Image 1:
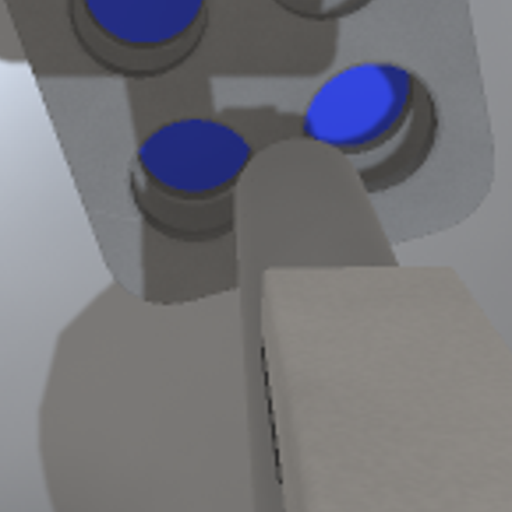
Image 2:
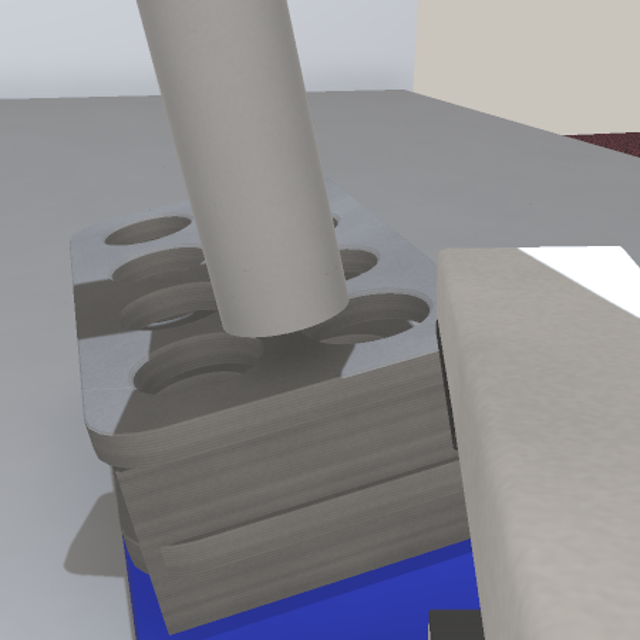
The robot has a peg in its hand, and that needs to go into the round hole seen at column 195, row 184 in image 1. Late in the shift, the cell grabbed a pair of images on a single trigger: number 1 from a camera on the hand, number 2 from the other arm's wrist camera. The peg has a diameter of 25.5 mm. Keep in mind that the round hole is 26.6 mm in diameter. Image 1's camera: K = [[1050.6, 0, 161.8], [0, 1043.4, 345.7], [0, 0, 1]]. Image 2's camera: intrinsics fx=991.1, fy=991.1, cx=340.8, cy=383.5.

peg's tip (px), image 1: (298, 201)
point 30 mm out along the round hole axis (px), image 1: (196, 240)
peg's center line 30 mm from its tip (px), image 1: (311, 254)
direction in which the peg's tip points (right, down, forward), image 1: [0.04, -0.43, 0.90]
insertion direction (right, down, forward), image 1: [0.02, -0.48, 0.88]
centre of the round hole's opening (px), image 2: (196, 361)
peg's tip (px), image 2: (285, 311)
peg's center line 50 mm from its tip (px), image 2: (223, 50)
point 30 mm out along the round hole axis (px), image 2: (158, 221)
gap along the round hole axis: 8.0 mm
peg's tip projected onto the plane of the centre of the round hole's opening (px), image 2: (294, 348)
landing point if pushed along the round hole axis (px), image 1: (294, 187)

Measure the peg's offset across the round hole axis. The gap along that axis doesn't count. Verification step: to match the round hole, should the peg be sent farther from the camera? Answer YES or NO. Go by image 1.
NO

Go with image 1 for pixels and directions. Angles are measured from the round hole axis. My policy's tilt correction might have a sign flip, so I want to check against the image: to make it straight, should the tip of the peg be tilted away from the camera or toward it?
The tip should be tilted toward the camera.

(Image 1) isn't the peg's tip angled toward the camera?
no

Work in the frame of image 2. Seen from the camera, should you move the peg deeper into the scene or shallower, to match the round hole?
Deeper

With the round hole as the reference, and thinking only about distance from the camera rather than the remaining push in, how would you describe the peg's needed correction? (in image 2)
Further from the camera
